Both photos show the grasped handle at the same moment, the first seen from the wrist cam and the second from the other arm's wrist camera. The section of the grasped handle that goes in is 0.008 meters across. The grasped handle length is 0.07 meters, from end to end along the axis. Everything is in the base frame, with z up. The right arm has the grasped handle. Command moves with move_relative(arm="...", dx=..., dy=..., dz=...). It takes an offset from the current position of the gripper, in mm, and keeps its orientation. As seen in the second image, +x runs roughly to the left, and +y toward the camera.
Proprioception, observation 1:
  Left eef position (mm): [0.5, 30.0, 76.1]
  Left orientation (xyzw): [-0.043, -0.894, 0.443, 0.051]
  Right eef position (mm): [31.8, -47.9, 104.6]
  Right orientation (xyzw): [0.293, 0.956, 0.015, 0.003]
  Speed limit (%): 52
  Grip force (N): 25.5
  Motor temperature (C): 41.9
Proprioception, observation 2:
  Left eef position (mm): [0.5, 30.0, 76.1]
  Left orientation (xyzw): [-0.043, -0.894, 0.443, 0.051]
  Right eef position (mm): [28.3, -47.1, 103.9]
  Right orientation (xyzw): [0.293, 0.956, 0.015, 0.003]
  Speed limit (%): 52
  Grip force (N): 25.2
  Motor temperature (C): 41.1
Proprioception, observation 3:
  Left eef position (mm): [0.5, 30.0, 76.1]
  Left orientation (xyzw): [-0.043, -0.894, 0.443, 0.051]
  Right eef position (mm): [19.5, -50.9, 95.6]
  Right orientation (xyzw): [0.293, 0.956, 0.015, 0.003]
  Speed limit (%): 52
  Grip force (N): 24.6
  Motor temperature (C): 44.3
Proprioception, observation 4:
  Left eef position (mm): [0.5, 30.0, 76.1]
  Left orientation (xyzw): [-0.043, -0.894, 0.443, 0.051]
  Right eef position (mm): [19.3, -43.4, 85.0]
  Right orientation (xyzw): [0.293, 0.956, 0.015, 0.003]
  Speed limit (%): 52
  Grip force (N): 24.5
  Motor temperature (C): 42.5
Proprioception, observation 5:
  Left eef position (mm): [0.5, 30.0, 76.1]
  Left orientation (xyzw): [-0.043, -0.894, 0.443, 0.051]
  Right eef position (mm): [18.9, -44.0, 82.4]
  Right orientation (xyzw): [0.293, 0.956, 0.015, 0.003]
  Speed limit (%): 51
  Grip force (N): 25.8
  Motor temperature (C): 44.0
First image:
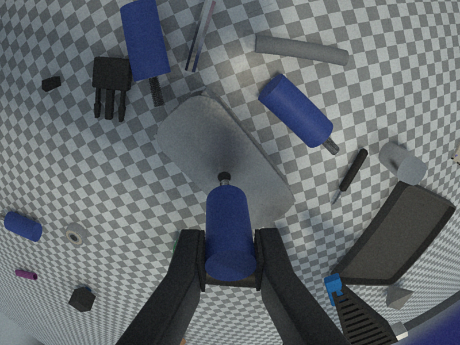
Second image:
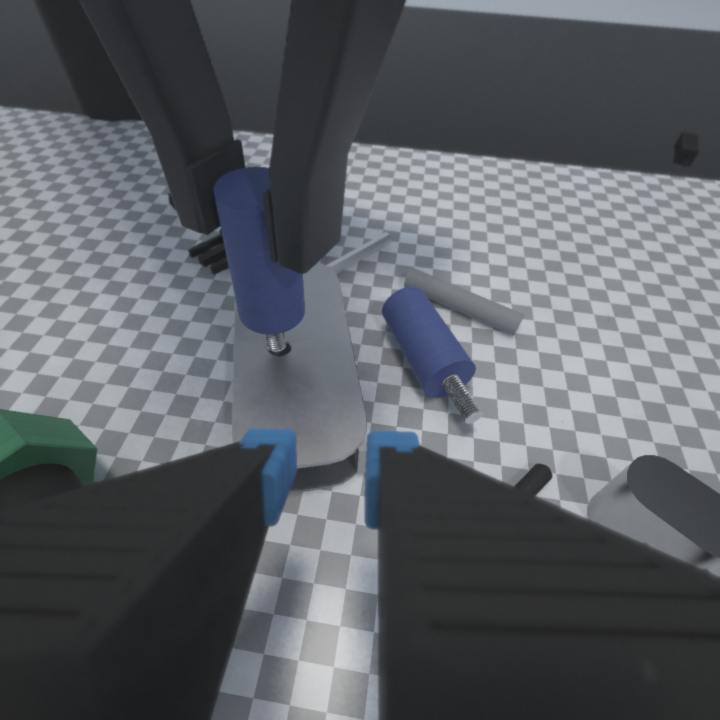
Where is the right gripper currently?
[18.9, -44.0, 82.4]

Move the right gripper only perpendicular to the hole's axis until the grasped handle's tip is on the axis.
move_relative(arm="right", dx=-0.7, dy=-2.4, dz=0.0)

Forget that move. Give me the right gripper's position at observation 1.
[31.8, -47.9, 104.6]
